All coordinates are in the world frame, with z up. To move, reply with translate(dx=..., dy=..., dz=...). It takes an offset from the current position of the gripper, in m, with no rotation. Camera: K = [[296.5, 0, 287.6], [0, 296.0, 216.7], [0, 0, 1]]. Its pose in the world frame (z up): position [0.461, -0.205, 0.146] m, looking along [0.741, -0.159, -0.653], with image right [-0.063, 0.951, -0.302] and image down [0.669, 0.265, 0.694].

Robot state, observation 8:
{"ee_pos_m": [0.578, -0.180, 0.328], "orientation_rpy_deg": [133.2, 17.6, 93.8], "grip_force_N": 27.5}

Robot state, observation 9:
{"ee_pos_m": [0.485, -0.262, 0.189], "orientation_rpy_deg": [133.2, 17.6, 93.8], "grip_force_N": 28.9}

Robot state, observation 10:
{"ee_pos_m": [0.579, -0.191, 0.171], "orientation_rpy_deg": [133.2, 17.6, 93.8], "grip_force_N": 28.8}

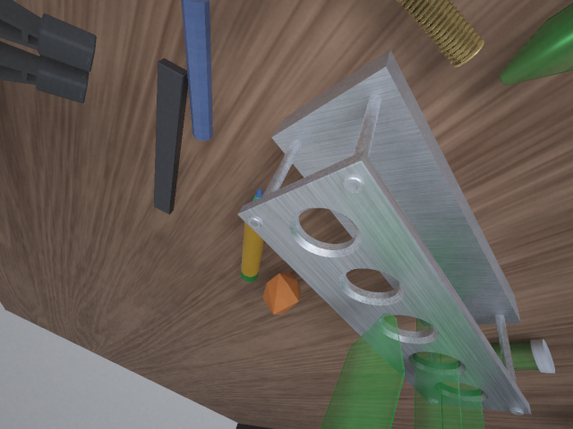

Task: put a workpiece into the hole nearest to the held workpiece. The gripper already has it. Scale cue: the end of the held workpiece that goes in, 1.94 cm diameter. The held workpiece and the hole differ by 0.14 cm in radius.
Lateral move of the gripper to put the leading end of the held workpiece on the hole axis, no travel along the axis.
translate(dx=0.001, dy=-0.008, dz=0.000)
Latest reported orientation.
[133.2, 17.6, 93.8]
